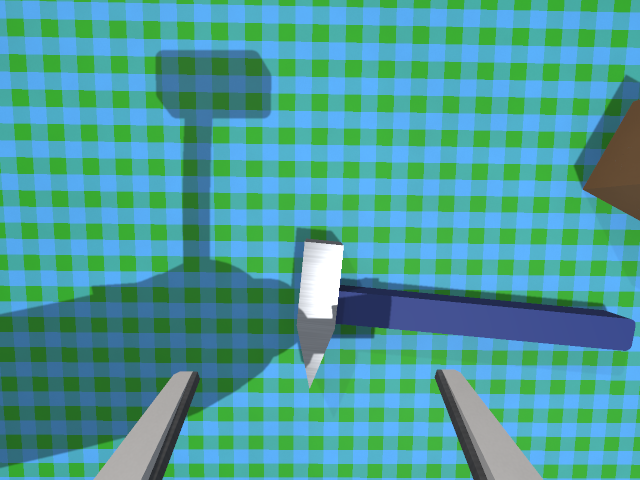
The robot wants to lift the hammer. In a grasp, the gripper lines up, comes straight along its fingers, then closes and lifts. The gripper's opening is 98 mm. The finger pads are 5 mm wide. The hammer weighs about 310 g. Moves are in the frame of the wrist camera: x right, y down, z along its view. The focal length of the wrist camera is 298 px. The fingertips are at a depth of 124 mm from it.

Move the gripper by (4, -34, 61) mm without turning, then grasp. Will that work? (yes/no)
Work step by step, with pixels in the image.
Open fingertips: (246, 275) and (404, 274)
Their height above the table: 9 mm
Way in: clear.
The fingers overlap it by 16 mm from their tips.
Width at the pads: 23 mm
Once gripped, the pads press on it about 5° from head-on.
Weight: about 310 g
Center of mass: (338, 300)
The pads can hold that.
Answer: yes

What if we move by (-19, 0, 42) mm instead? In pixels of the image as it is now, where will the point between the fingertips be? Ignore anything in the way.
(283, 340)

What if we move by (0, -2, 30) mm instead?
(318, 343)
